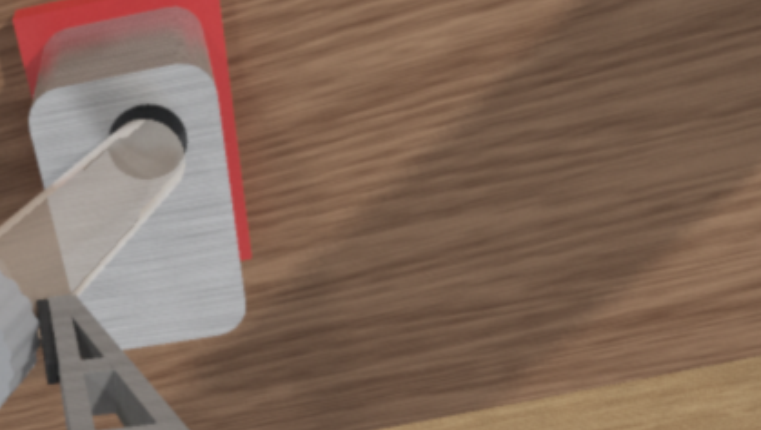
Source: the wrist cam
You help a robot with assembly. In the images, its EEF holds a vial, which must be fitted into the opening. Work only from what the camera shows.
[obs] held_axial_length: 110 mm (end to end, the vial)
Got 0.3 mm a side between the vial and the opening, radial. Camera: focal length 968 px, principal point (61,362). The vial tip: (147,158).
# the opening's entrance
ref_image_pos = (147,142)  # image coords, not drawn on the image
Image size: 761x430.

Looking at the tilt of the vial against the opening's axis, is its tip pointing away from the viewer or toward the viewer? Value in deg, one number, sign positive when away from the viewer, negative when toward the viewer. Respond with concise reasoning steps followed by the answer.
Tip at (147,158)
50 mm back along its center line: (76,226)
If it were straight, that would be at (152,254)
The difference has a component of 26.2 px toward the viewer
At about 4.19 px/mm, that's 26.2 / 4.19 = 6.3 mm
Its rear end leans asin(6.3 / 50) = 7° that way, so its tip points away from the viewer
Final answer: 7
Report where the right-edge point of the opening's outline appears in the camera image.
(187,139)
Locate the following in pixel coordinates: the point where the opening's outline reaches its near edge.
(145,104)
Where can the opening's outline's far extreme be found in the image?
(149,179)
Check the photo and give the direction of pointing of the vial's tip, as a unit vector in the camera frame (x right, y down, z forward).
[0.37, -0.46, 0.81]
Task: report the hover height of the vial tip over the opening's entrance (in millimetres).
6.8 mm
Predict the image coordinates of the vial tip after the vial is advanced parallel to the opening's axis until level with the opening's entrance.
(147,147)
